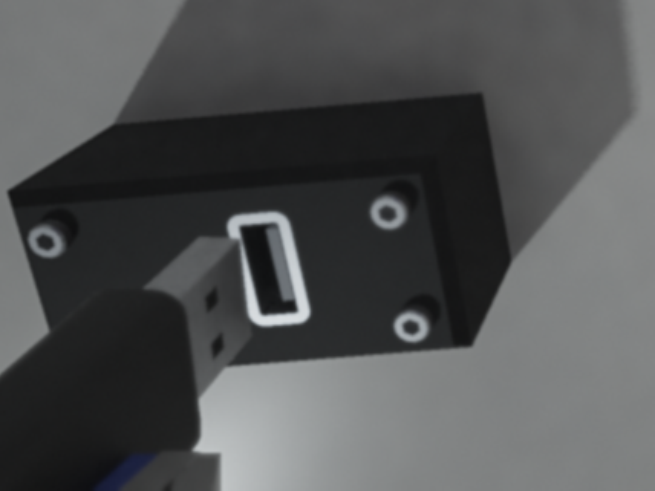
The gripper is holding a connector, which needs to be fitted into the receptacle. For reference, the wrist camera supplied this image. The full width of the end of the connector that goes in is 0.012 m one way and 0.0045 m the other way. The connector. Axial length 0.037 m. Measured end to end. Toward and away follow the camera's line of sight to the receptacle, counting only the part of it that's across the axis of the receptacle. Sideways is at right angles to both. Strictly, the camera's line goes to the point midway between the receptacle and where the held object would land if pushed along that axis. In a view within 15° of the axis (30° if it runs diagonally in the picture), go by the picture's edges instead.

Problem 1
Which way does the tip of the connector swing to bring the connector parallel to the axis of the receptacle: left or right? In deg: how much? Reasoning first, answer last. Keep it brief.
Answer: Tip at x=226, y=286
20 mm back along its center line: x=84, y=436
If it were straight, that would be at x=84, y=436
The difference has a component of 0.1 px left
At about 12.07 px/mm, that's 0.1 / 12.07 = 0.0 mm
Its rear end leans asin(0.0 / 20) = 0° that way
Answer: 0 deg
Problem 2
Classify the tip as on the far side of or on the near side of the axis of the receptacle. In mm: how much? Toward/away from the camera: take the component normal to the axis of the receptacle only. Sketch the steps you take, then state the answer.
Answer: Tip at x=226, y=286, receptacle at x=269, y=269
Gap along the axis ≈ 9.9 mm
Pushed straight in, it lands at x=276, y=233
Its miss has a component of 33.7 px to the near side
Scale that way ≈ 7.47 px/mm
Offset = 33.7 / 7.47 = 4.5 mm
Answer: 4.5 mm to the near side
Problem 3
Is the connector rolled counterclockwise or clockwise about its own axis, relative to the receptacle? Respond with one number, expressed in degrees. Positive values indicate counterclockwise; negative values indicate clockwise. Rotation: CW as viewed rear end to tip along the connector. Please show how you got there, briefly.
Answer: Across its tip, its midline runs from x=205, y=286 to x=247, y=287
Matched to the receptacle, that would run from x=205, y=288 to x=247, y=284
So it's rolled about 6° clockwise
Answer: -6
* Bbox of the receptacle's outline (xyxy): [237, 221, 300, 316]
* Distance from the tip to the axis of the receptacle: 5.0 mm
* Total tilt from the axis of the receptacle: 0 deg
